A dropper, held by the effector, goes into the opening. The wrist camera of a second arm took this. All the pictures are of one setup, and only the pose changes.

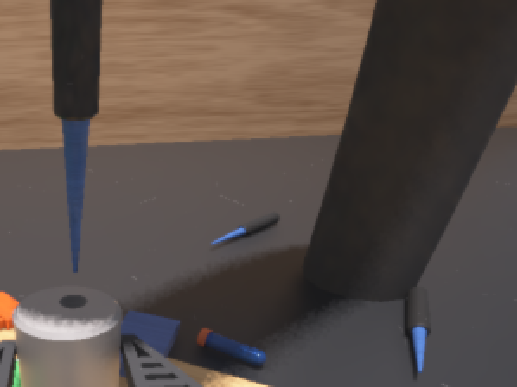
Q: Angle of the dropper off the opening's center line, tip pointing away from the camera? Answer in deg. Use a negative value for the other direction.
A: 8.5

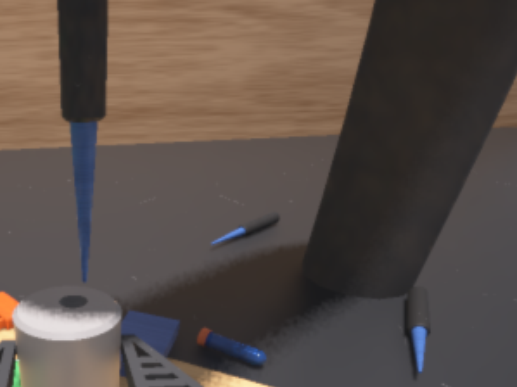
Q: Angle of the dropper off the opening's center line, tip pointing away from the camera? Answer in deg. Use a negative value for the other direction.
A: 2.1

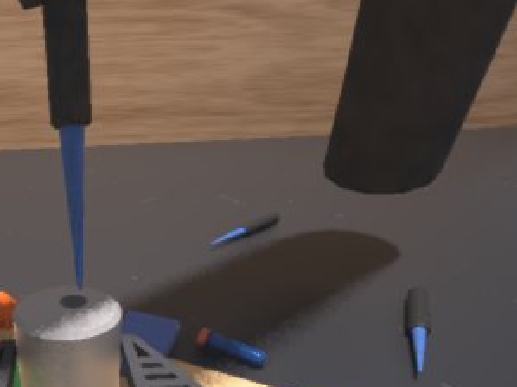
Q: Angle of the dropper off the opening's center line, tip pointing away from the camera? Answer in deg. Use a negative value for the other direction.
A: -11.6

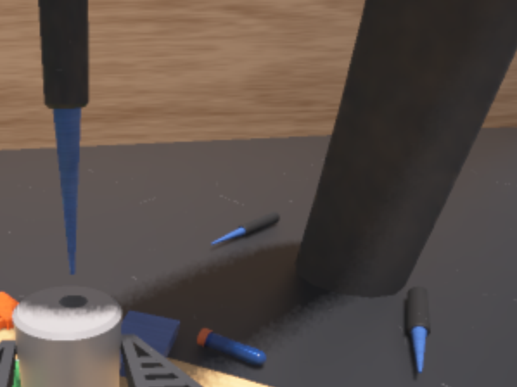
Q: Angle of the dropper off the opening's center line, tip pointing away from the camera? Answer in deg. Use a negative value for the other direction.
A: 0.0

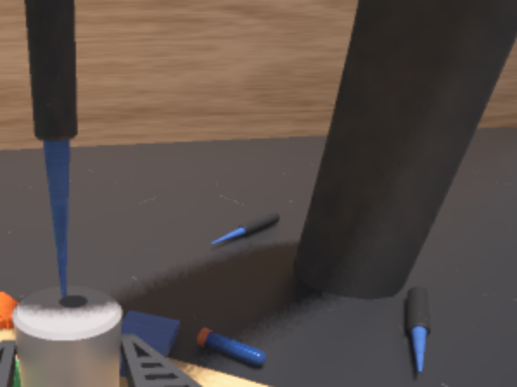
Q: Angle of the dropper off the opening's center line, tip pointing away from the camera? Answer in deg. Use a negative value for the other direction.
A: -0.9

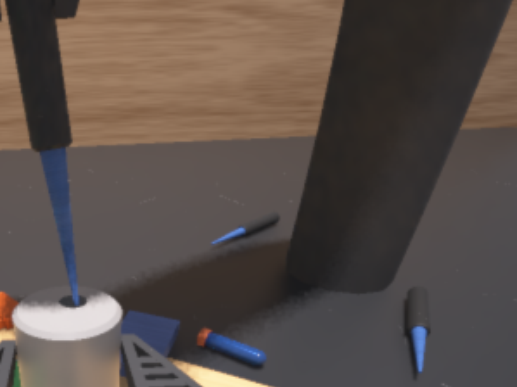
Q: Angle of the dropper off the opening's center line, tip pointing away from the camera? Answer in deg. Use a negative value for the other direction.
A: -6.7

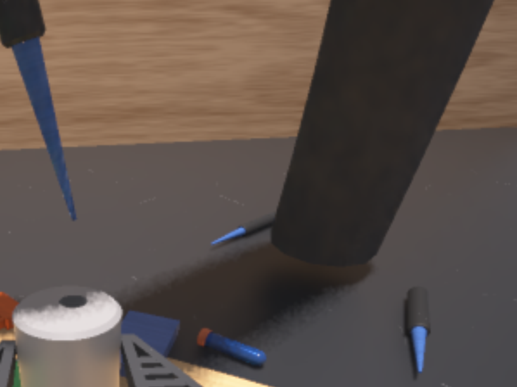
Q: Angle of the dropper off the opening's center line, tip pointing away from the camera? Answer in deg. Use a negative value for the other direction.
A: 1.4

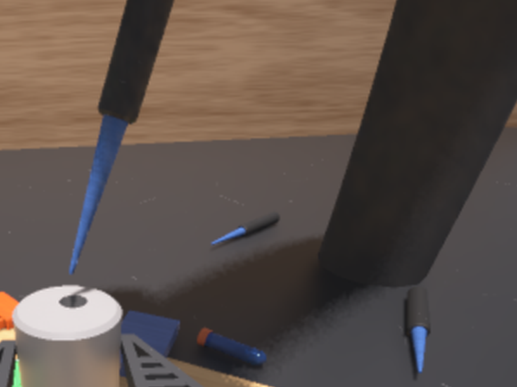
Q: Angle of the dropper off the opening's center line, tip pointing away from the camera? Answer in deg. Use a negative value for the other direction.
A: -6.9
